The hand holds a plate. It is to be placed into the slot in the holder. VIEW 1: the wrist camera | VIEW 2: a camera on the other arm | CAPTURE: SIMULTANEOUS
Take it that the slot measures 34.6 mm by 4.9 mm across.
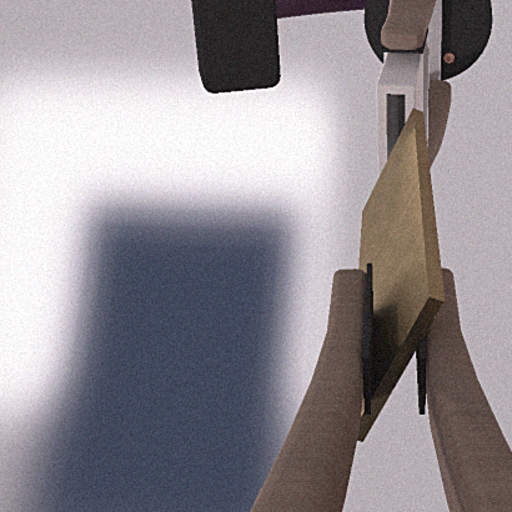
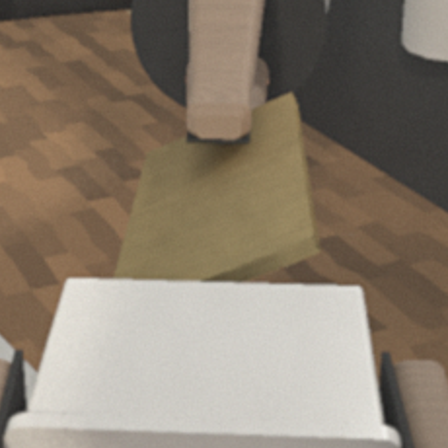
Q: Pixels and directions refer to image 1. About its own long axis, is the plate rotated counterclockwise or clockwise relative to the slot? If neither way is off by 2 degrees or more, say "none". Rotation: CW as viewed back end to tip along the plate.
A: Clockwise
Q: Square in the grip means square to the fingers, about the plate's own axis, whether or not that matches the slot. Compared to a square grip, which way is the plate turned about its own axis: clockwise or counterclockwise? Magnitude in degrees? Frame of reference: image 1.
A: Clockwise, 24 degrees
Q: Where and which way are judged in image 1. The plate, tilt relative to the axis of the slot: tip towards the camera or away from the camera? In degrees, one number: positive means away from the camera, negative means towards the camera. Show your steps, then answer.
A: Tip at (391, 162)
50 mm back along its center line: (393, 276)
If it were straight, that would be at (365, 277)
The difference has a component of 6.5 px towards the camera
At about 4.16 px/mm, that's 6.5 / 4.16 = 1.6 mm
Its back end leans asin(1.6 / 50) = 2° that way, so its tip points away from the camera
=> 2
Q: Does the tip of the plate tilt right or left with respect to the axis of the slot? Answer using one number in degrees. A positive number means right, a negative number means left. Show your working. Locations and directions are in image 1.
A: Tip at (391, 162)
50 mm back along its center line: (393, 276)
If it were straight, that would be at (365, 277)
The difference has a component of 26.1 px right
At about 5.09 px/mm, that's 26.1 / 5.09 = 5.1 mm
Its back end leans asin(5.1 / 50) = 6° that way, so its tip points left
=> -6
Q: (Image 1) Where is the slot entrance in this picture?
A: (396, 154)
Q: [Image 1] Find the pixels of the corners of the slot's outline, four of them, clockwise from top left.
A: (386, 93), (405, 94), (405, 210), (387, 210)
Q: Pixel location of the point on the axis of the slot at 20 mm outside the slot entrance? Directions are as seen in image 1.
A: (388, 190)
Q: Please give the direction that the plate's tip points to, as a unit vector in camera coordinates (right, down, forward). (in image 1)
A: [0.00, -0.41, 0.91]
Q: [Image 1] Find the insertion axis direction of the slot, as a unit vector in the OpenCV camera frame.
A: [0.11, -0.42, 0.90]
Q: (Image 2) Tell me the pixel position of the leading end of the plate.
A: (210, 286)
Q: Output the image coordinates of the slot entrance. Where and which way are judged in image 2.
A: (213, 313)
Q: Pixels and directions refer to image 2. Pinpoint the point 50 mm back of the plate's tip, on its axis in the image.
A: (218, 171)
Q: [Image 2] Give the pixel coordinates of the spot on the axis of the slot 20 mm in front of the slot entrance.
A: (218, 242)
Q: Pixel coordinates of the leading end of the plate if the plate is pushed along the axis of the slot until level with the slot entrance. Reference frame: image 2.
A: (208, 310)
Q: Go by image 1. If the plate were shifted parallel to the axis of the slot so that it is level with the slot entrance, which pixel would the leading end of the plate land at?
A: (394, 152)
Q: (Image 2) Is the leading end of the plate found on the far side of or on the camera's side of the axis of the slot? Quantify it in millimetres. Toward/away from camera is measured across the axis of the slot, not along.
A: Camera's side, 0.5 mm
